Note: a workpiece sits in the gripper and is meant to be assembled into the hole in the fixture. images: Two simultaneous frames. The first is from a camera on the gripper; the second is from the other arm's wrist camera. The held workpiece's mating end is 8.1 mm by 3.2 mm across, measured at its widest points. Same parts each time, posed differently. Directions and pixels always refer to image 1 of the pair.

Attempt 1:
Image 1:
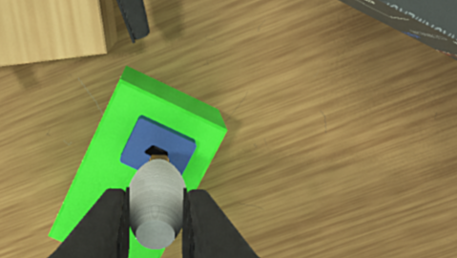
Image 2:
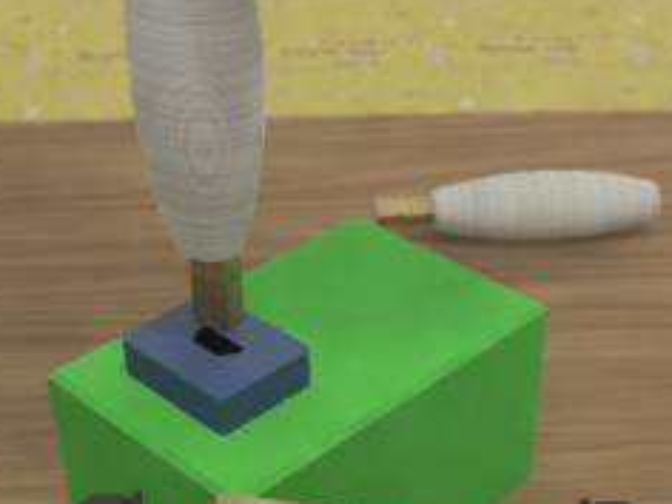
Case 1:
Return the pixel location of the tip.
(159, 159)
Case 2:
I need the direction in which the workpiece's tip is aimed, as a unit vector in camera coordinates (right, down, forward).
[0.01, -0.30, 0.95]

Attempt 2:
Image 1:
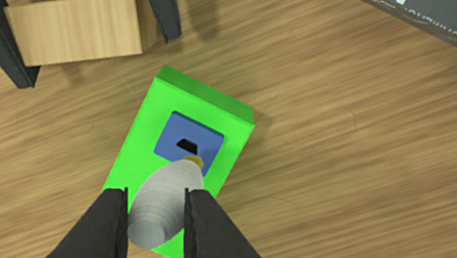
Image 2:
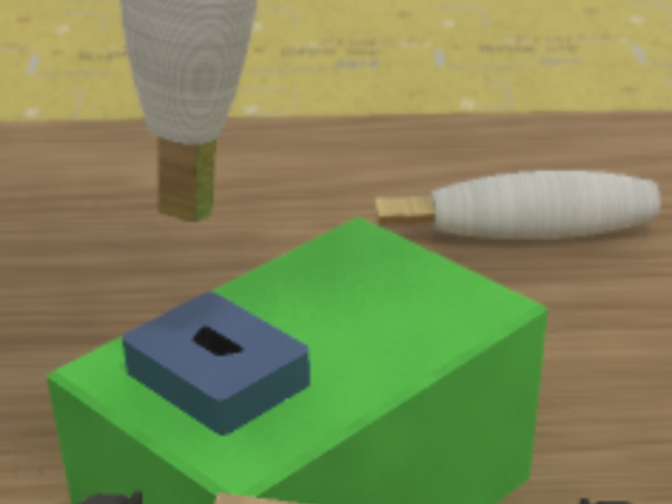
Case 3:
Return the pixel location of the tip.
(192, 160)
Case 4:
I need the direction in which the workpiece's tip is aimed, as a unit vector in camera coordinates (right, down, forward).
[0.24, -0.30, 0.93]

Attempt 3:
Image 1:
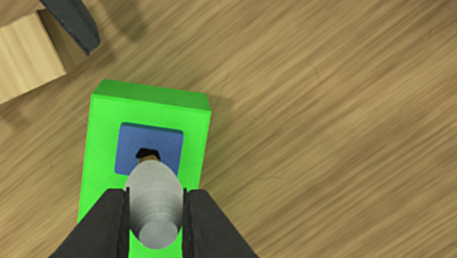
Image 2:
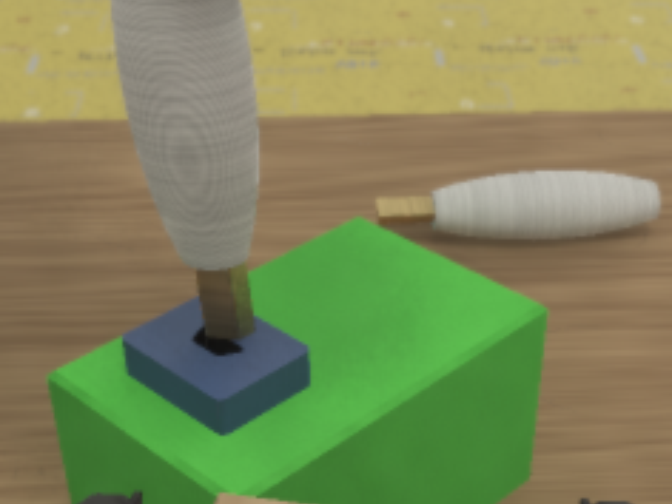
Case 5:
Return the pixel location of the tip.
(147, 160)
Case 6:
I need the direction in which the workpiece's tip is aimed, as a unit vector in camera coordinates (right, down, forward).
[-0.06, -0.29, 0.95]

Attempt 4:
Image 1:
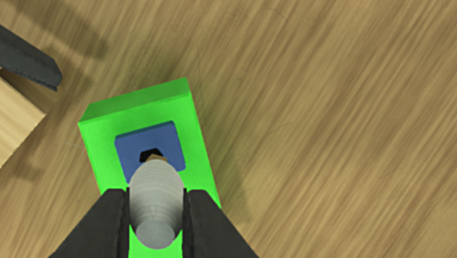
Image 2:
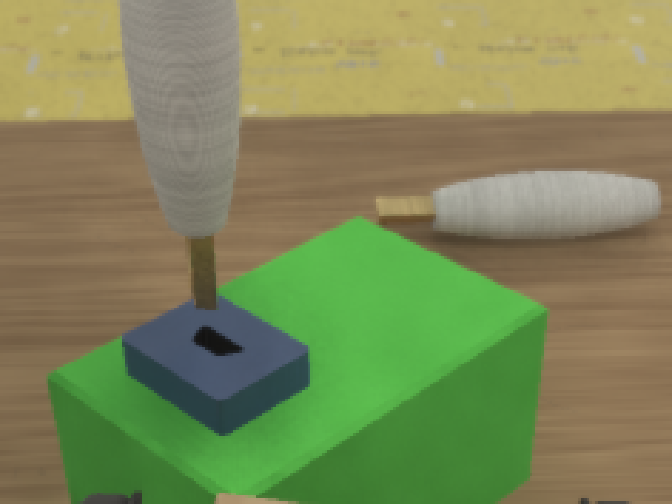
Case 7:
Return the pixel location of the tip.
(158, 160)
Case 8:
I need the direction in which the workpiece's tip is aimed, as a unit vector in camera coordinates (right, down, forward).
[0.01, -0.30, 0.96]
